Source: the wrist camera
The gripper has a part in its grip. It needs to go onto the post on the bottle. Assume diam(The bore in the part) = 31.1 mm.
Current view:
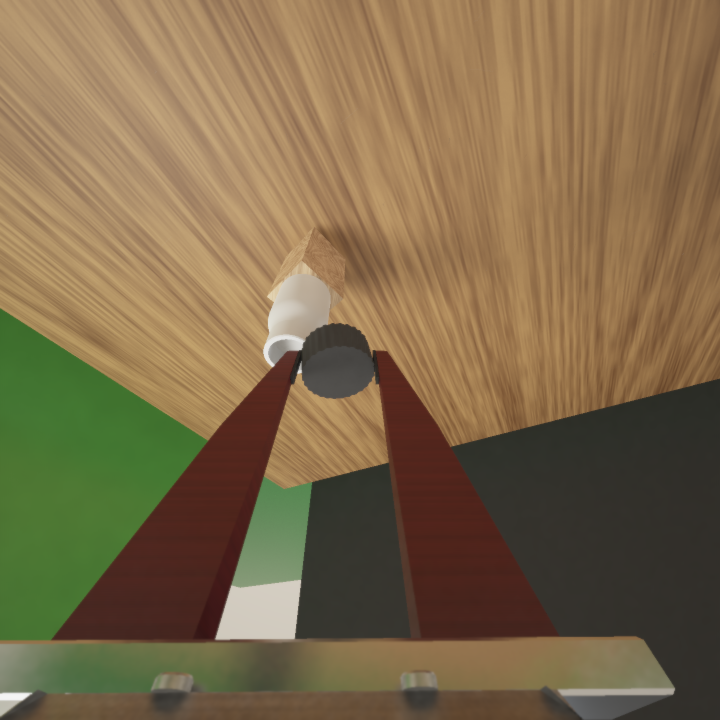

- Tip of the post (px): (289, 356)
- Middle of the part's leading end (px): (335, 350)
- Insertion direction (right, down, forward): [0.00, -0.65, 0.76]
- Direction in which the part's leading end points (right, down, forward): [-0.14, -0.64, 0.76]

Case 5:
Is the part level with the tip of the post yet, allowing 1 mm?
No
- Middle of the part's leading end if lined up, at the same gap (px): (287, 364)
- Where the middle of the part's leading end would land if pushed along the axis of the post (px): (336, 342)
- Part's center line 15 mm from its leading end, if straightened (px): (334, 370)

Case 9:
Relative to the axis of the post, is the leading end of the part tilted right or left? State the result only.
Left

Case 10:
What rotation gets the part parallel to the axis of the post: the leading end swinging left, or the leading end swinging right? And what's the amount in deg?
Right, 8°

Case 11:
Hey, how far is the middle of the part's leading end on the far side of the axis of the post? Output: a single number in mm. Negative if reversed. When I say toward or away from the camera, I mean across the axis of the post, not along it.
-15.1

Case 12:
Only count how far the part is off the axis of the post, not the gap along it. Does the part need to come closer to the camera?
No.

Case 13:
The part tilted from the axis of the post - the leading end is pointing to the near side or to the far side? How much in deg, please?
Far side, 2°
